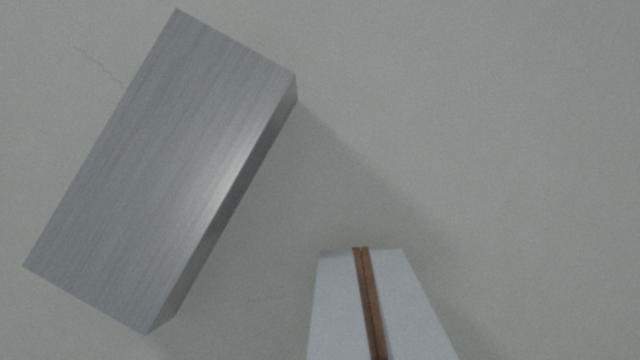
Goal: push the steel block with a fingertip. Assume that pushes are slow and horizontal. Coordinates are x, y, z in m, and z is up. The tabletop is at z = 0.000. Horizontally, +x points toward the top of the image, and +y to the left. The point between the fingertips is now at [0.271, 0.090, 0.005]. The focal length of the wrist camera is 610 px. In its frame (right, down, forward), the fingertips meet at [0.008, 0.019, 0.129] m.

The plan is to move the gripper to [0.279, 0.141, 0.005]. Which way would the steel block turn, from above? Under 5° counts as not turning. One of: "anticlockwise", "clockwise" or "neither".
clockwise

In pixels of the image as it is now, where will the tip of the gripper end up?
[116, 231]

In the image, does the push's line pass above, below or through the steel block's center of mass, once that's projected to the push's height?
Below it

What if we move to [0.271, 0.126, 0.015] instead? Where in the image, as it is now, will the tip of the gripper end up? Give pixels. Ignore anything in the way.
[176, 276]
